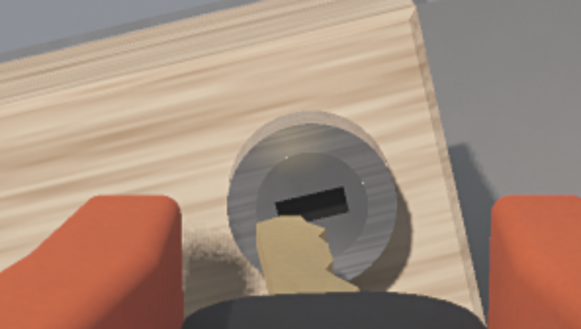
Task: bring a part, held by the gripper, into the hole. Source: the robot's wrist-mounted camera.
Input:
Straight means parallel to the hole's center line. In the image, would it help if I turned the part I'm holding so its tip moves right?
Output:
Yes
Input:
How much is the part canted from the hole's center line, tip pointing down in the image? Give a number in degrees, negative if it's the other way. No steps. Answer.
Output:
1
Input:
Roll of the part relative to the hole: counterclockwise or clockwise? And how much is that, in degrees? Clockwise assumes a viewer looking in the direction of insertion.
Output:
Clockwise, 13°
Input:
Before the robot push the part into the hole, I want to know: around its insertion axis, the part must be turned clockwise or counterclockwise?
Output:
Counterclockwise
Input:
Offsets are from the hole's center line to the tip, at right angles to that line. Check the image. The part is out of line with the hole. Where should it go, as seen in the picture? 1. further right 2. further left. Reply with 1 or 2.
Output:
1
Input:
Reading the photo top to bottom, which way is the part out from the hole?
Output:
Toward the top
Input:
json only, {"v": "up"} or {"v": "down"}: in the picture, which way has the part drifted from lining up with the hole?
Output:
{"v": "up"}
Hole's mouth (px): (312, 207)
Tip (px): (290, 227)
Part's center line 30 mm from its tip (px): (317, 303)
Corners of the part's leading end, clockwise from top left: (279, 216), (300, 215), (300, 238), (279, 239)
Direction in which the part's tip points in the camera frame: [-0.11, -0.21, 0.97]
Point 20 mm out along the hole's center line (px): (316, 251)
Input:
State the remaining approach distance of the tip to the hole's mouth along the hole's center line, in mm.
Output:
Unclear when looking along the axis: roughly 10 to 30 mm. A look from the side would help.
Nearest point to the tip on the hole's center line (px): (315, 241)
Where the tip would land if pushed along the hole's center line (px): (289, 194)
